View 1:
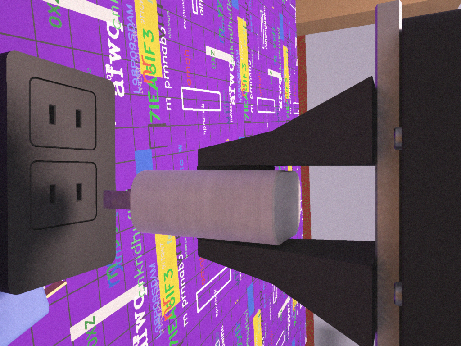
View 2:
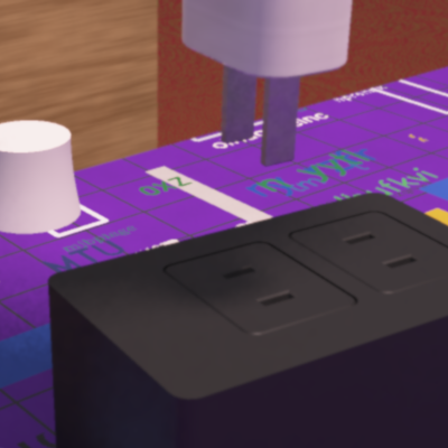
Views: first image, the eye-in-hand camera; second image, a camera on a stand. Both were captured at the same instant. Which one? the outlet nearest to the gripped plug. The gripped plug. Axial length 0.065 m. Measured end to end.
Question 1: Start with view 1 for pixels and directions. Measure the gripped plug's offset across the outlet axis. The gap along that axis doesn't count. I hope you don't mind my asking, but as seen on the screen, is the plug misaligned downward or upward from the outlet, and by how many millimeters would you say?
Downward, 1.1 mm

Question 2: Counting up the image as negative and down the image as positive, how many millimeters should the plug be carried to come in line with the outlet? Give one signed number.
-1.1 mm

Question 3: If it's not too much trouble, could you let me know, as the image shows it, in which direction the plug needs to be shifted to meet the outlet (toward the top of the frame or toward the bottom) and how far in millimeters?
Toward the top of the frame, 1.1 mm

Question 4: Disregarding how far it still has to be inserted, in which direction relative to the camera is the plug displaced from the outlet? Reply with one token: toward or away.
toward
